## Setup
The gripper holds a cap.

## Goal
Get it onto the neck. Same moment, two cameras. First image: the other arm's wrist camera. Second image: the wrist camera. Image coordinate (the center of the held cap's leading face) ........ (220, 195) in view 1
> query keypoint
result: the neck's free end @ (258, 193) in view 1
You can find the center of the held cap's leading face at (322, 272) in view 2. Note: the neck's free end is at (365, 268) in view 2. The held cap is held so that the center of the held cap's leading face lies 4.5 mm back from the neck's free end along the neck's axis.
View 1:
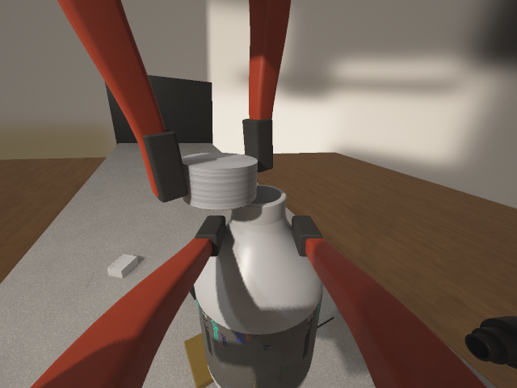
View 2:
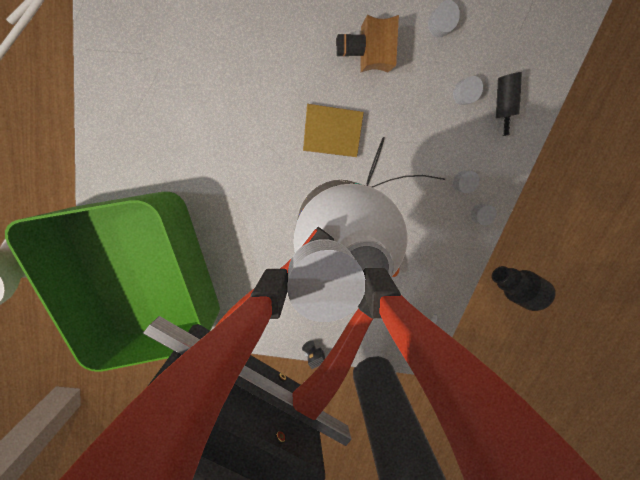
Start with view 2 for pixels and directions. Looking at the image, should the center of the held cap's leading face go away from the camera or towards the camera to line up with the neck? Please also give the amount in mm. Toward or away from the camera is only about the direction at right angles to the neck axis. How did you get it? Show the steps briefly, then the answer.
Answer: View 2: leading end at (322, 272), neck at (365, 268)
View 1: leading end at (220, 195), neck at (258, 193)
Let g be the gap along the axis, d the offset away from view 2's camera, and s the offset to the right in view 2
s ≈ -18.0 mm
In view 2 it looks -7.1 mm out along the axis: 0.42 g + 0.89 d + 0.17 s = -7.1
In view 1 it looks -0.4 mm out along the axis: 0.92 g - 0.22 d + 0.33 s = -0.4
Solving: g = 4.4 mm, d = -6.6 mm
Answer: away, 6.6 mm

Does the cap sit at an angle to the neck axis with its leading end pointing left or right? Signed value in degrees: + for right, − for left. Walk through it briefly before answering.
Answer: Leading end at (322, 272)
10 mm back along its center line: (325, 282)
If it were straight, that would be at (323, 282)
The difference has a component of 1.6 px right
At about 2.57 px/mm, that's 1.6 / 2.57 = 0.6 mm
Its tail end leans asin(0.6 / 10) = 3° that way, so its leading end points left
Answer: -3
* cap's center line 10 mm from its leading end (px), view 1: (219, 171)
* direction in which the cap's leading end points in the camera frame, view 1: [-0.05, 0.93, 0.35]
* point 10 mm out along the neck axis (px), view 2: (370, 278)
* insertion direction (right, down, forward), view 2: [-0.04, -0.27, 0.96]
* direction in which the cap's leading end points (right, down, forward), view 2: [-0.10, -0.26, 0.96]
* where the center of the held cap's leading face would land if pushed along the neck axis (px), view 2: (322, 268)
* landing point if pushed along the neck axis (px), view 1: (221, 204)

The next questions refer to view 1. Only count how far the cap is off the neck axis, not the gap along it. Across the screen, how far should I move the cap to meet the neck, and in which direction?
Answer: 16.5 mm to the right

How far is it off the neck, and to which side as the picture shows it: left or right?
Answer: 16.5 mm to the left
